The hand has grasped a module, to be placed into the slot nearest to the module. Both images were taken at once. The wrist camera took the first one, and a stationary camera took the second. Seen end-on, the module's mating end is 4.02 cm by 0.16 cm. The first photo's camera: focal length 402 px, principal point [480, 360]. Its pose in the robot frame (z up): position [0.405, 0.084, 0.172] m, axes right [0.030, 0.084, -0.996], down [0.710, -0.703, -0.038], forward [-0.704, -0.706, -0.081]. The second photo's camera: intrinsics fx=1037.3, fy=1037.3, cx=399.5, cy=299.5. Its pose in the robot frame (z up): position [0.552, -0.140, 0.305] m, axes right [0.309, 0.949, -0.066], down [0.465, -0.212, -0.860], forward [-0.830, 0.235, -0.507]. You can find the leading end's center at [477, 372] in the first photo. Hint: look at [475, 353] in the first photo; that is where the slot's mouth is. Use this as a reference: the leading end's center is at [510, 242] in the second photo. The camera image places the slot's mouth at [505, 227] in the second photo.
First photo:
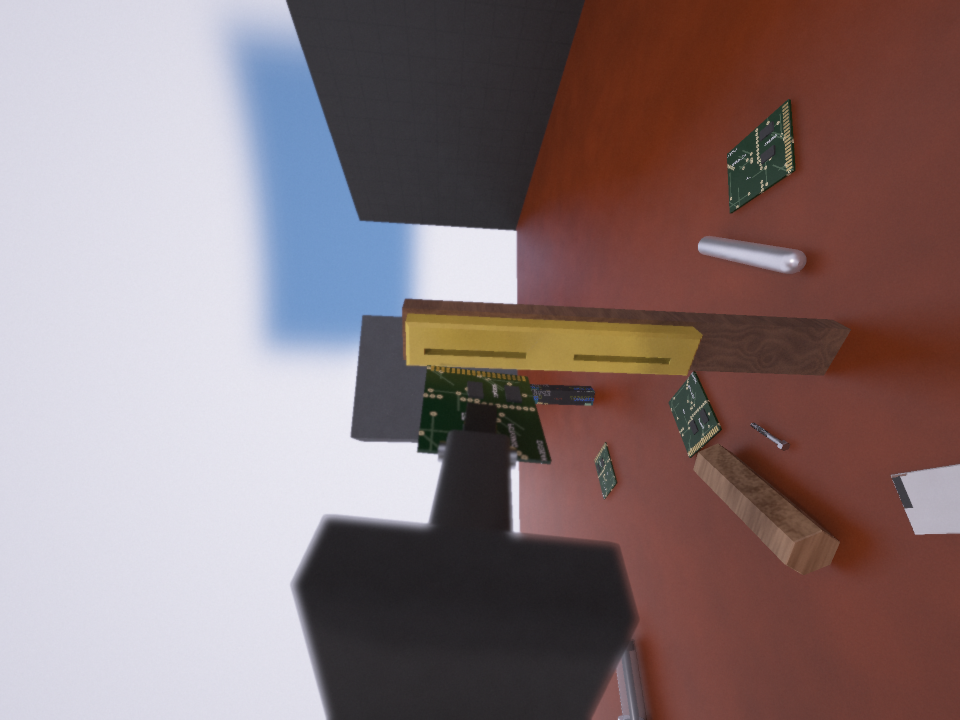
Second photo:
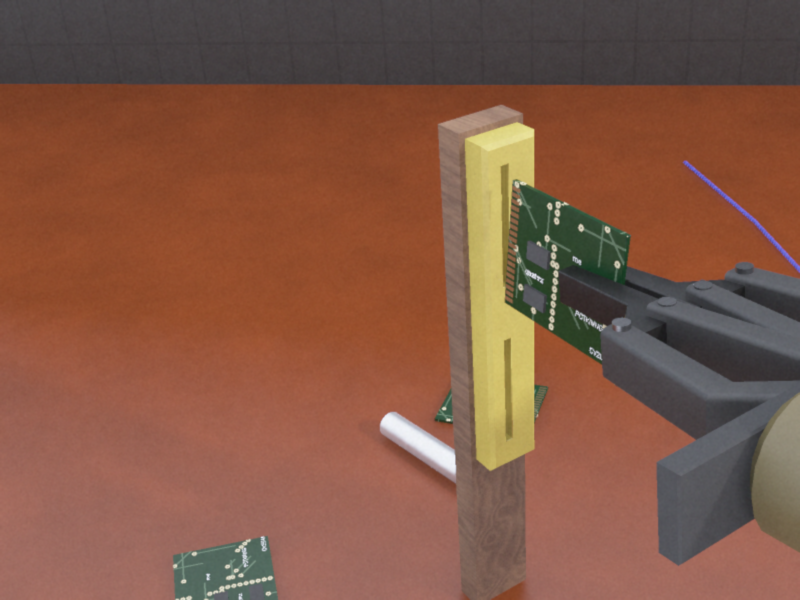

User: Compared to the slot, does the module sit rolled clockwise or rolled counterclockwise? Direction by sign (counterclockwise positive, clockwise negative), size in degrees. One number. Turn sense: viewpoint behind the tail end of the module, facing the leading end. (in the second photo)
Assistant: -5.3

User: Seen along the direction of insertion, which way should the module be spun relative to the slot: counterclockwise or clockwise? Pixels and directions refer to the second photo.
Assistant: It should be spun counterclockwise.

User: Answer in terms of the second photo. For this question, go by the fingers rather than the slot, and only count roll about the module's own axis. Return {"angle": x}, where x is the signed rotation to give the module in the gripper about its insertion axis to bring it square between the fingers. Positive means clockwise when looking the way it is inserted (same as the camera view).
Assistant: {"angle": -5.3}

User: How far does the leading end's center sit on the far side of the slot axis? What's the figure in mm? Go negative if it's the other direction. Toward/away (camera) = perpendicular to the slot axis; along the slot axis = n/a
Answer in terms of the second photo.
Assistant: -3

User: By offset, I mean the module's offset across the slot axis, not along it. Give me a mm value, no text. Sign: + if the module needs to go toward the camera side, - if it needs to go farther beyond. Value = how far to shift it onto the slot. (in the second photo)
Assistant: -3
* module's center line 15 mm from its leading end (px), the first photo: [479, 394]
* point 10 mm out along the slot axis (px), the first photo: [477, 366]
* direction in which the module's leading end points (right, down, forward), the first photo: [-0.05, -0.50, 0.86]
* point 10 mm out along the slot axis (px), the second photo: [526, 239]
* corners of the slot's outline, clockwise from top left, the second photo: [501, 166], [508, 163], [510, 284], [503, 287]
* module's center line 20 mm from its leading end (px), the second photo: [553, 267]
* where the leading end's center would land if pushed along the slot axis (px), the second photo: [495, 233]
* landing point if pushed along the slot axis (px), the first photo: [477, 362]
